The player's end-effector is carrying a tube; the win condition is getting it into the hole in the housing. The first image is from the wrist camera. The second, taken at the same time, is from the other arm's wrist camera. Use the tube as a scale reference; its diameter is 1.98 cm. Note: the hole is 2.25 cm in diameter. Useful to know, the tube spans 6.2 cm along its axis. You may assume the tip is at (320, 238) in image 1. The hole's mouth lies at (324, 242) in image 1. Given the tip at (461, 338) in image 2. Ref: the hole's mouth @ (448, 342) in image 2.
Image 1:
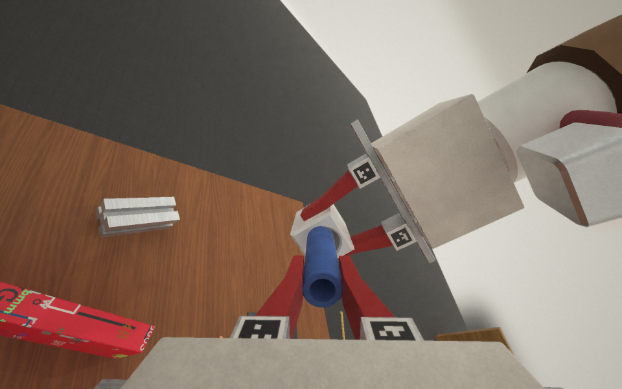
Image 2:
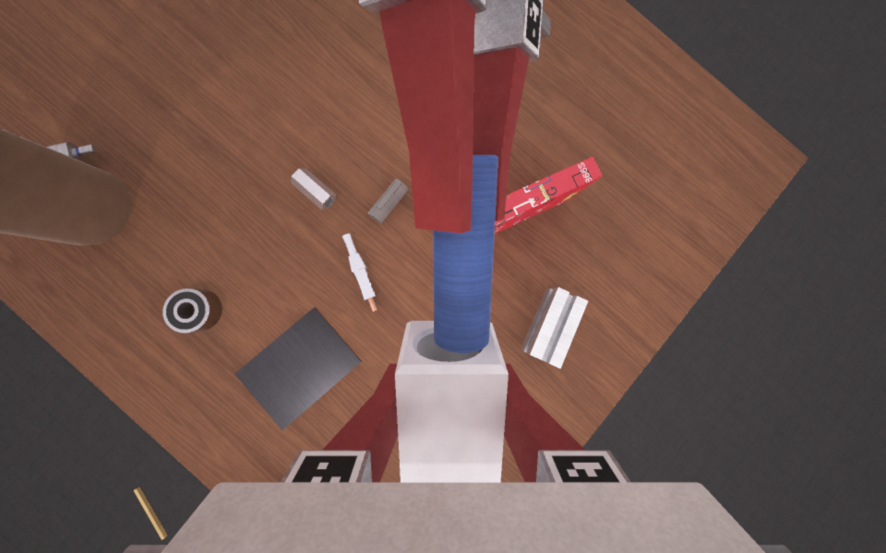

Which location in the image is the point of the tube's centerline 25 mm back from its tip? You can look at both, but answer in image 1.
(321, 254)
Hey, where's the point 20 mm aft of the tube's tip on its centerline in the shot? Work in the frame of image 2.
(462, 286)
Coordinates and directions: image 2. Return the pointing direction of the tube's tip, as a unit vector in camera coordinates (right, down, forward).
[0.00, 0.95, 0.31]
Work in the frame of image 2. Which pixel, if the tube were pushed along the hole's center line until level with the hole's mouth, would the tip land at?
(461, 340)
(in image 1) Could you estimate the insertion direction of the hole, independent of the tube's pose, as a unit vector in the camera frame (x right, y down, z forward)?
[0.02, -0.21, 0.98]
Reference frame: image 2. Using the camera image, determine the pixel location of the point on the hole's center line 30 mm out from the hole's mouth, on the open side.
(448, 261)
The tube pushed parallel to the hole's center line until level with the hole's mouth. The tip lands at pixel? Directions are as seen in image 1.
(320, 238)
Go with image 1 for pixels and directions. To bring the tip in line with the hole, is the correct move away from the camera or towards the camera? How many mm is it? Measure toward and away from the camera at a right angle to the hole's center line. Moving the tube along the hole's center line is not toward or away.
4 mm away
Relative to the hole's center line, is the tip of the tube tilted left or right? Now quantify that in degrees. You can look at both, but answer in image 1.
0°
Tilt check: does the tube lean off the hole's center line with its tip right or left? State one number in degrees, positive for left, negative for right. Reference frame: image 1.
0
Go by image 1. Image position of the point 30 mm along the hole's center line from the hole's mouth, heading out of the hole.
(326, 263)
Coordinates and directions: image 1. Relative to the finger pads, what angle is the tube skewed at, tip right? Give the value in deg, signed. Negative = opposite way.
0
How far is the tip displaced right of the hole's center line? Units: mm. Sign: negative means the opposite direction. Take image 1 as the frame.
-3
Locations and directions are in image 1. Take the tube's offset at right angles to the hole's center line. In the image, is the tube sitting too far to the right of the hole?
No
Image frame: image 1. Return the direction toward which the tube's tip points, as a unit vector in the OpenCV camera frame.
[0.02, -0.21, 0.98]
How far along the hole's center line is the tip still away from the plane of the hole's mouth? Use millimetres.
1 mm
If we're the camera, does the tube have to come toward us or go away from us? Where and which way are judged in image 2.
toward us
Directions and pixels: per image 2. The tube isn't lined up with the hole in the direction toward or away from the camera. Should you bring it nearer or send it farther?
Nearer
